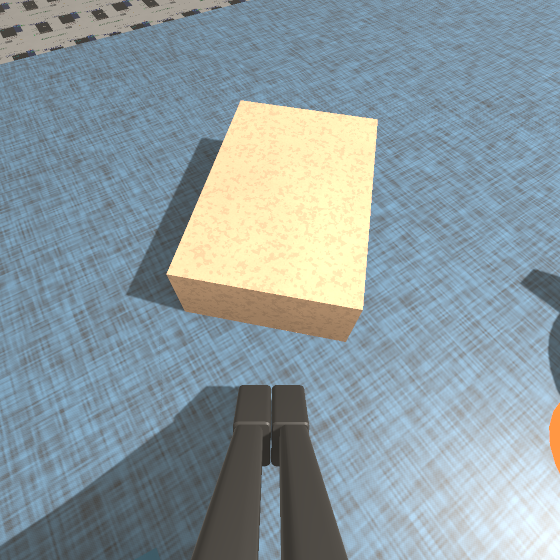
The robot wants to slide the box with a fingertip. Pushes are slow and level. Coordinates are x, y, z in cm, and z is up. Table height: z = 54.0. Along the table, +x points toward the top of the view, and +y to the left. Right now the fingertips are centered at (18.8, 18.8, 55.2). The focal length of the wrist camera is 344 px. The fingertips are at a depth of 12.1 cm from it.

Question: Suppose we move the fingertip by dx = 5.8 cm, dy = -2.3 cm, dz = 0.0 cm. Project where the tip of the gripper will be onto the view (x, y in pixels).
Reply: (324, 266)

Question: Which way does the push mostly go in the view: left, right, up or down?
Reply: up

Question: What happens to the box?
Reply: It slides, and turns counterclockwise by about 15° (seen from above).
